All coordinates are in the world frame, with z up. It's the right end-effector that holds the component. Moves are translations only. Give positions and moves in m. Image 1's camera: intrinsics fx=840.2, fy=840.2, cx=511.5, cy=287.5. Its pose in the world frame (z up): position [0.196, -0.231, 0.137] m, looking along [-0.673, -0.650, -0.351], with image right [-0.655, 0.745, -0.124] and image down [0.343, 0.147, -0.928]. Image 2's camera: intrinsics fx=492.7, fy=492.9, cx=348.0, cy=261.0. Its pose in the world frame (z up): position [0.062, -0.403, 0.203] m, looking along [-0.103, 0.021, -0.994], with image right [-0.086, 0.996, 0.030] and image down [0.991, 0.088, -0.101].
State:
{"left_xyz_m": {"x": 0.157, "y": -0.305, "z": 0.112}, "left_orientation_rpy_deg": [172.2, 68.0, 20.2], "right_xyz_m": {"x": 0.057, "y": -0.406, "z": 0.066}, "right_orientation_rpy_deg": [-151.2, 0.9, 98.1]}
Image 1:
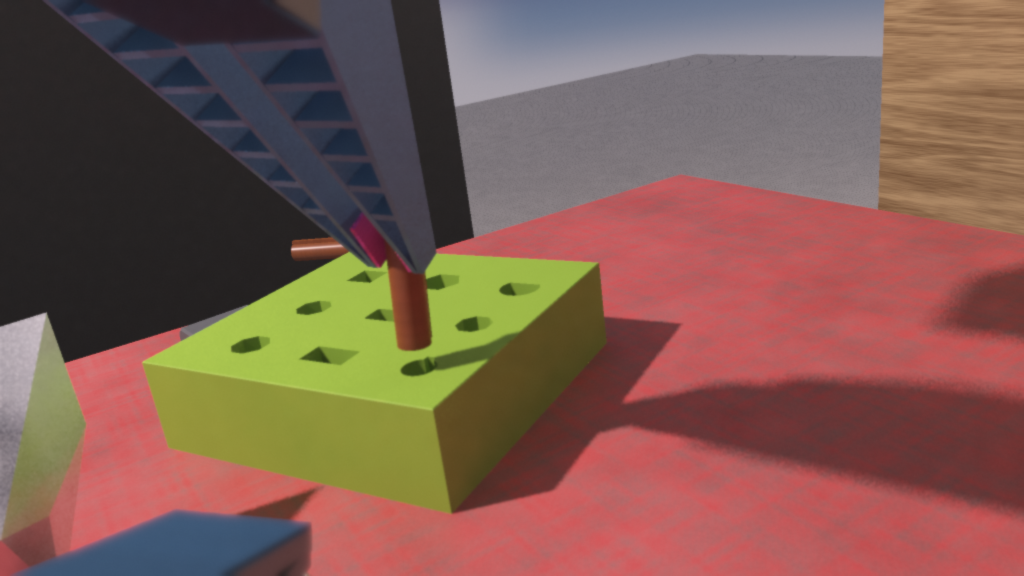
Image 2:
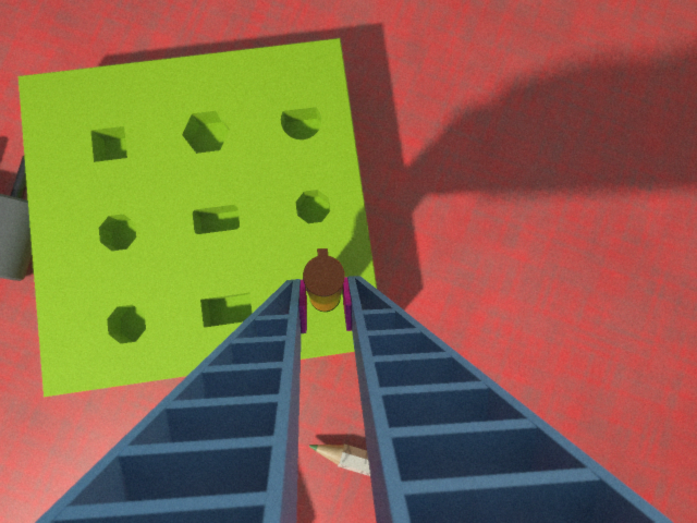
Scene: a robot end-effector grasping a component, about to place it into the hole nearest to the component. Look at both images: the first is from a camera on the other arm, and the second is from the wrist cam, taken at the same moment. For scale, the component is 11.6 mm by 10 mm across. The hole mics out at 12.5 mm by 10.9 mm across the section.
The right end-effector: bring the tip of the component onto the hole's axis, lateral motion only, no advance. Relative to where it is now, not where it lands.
{"x": 0.000, "y": 0.000, "z": 0.000}

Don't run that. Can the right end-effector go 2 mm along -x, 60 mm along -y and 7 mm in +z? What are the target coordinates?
{"x": 0.055, "y": -0.466, "z": 0.073}
